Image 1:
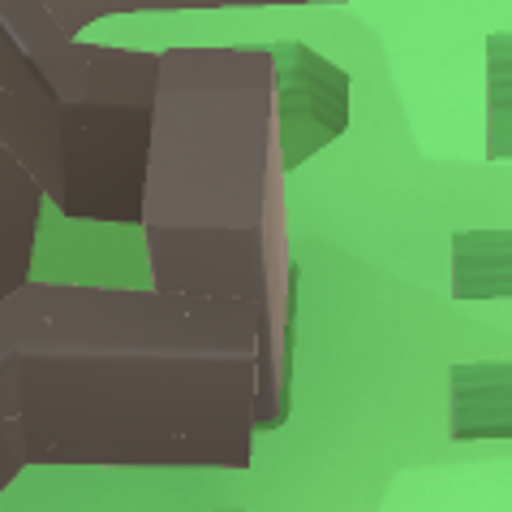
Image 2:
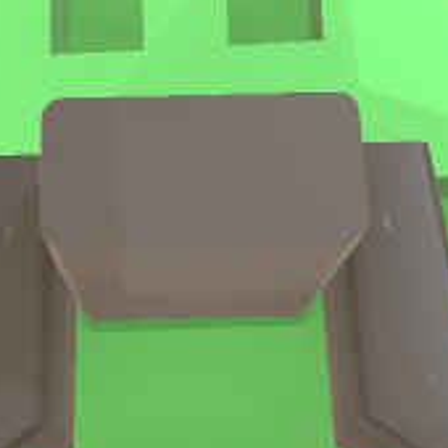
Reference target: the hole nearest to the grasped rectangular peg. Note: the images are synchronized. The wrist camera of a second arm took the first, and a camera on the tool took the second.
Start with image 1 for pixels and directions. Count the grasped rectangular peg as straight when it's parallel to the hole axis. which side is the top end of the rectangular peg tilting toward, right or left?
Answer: right
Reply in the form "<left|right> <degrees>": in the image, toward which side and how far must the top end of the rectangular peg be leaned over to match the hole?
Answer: left 5.0
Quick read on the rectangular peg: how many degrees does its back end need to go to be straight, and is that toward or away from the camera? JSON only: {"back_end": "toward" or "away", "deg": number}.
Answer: {"back_end": "away", "deg": 4.5}
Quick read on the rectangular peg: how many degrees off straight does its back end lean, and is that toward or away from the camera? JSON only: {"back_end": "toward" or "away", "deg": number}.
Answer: {"back_end": "toward", "deg": 4.5}
